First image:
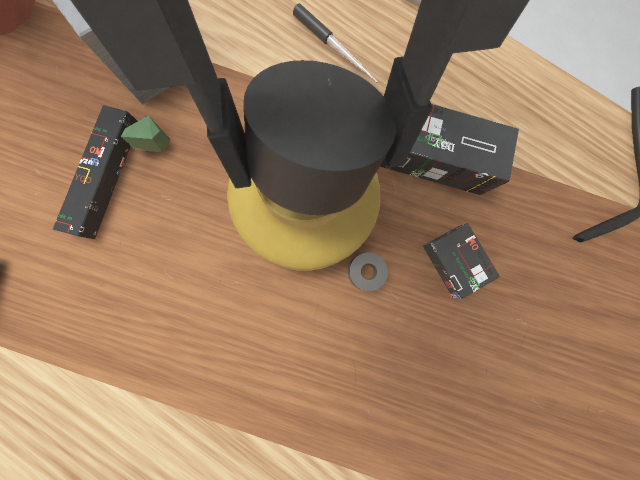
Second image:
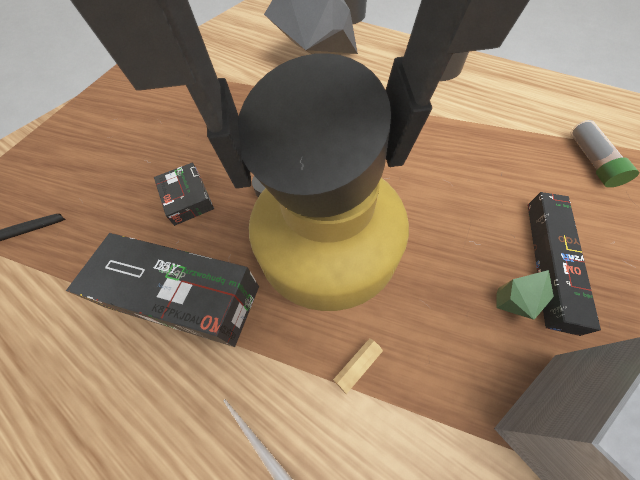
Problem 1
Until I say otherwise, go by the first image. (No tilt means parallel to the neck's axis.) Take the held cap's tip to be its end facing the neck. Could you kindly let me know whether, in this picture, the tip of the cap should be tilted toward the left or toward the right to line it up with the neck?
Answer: The tip should be tilted toward the right.
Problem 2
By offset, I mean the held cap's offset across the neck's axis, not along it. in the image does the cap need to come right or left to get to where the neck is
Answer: left
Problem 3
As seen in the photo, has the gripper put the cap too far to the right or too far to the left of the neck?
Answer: It has put it too far to the right.
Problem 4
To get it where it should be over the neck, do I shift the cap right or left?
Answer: left
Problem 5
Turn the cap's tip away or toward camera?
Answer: away
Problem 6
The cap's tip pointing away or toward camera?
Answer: toward
